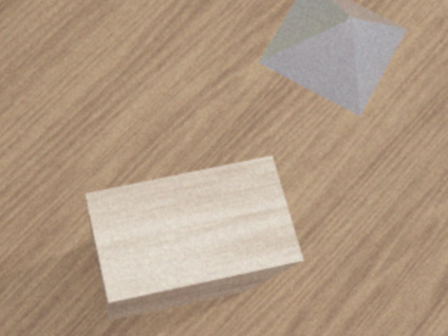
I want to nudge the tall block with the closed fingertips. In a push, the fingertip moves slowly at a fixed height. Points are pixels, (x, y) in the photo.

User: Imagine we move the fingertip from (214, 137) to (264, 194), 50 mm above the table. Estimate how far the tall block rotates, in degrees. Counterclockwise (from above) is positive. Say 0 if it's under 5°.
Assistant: -24
